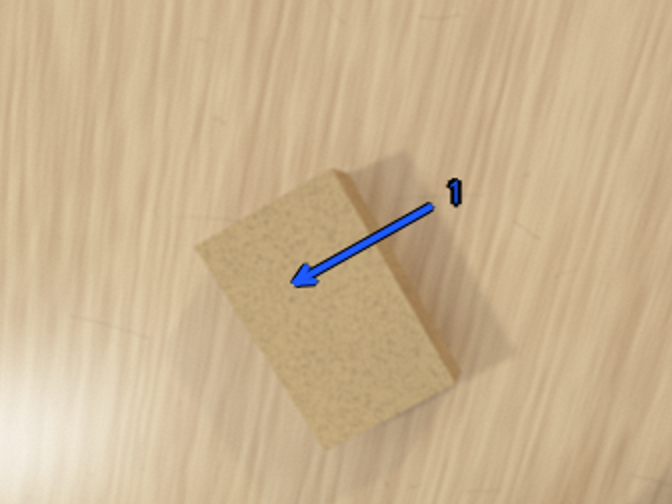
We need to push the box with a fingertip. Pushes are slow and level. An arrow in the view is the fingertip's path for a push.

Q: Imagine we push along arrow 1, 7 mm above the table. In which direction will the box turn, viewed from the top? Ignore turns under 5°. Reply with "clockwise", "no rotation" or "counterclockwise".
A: counterclockwise

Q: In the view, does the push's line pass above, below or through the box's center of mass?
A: Above it

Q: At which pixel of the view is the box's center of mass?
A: (337, 313)
